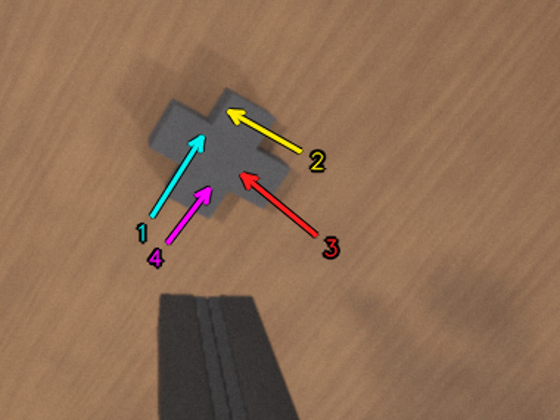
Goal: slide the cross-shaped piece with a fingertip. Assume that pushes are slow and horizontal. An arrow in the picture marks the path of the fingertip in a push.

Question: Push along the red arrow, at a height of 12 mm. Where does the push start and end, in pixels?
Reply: From [315, 234] to [243, 175]

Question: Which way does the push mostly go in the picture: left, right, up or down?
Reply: left

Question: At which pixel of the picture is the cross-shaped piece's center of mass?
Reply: [217, 153]

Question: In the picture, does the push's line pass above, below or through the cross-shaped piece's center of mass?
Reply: Through it

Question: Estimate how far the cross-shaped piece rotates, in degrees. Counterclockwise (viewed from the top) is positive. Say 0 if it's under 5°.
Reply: 0
